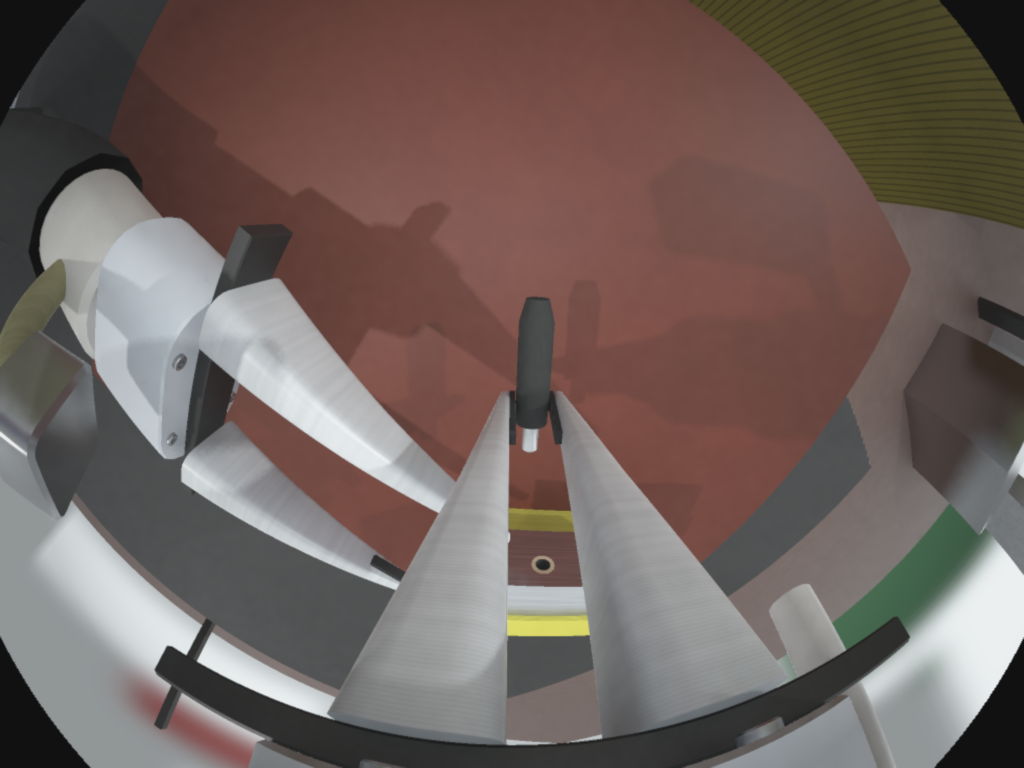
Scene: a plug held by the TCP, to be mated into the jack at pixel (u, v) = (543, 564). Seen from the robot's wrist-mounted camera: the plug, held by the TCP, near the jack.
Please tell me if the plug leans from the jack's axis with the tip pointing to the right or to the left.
right
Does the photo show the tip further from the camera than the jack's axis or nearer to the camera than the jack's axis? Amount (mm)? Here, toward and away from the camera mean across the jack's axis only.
15.2 mm further
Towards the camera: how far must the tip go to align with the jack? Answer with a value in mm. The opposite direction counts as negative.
15.2
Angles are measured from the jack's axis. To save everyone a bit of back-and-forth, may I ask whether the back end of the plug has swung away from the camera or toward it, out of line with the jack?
Away
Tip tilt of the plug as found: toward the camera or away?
As found, the tip is tilted 2° toward the camera.
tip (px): [529, 449]
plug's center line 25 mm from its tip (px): [533, 382]
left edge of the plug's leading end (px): [523, 448]
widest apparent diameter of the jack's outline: 15 px
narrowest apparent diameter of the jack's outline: 12 px
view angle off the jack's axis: 37°
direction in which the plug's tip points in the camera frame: [-0.03, 0.93, 0.38]
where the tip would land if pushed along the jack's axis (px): [517, 531]
